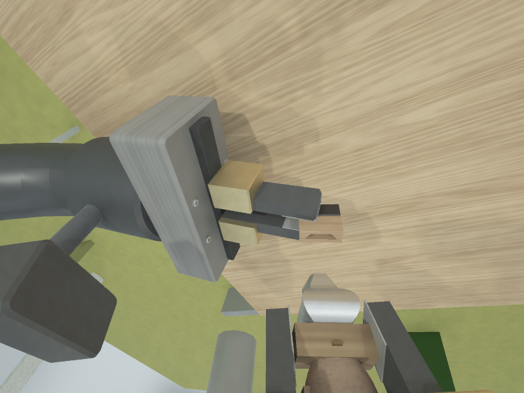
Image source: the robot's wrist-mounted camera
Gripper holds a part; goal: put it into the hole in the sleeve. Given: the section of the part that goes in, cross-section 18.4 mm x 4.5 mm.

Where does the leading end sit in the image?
(319, 274)
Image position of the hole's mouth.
(320, 237)
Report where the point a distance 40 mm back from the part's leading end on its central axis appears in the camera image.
(335, 365)
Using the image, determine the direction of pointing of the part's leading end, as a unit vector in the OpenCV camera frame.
[0.00, -0.64, 0.77]
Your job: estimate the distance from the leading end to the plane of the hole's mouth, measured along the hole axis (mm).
28.1 mm
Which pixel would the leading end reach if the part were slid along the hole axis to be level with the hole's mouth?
(316, 231)
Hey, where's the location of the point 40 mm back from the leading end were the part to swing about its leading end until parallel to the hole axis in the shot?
(326, 366)
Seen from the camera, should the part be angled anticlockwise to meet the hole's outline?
Yes
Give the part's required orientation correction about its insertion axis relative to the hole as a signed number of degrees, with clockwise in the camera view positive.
-7°
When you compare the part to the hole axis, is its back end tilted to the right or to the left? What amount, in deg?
Right, 5 deg
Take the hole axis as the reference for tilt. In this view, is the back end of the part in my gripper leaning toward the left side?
No
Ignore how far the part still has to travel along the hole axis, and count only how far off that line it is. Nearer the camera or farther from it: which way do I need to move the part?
Farther from it.
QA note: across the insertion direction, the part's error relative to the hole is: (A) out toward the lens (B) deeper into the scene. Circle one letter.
A
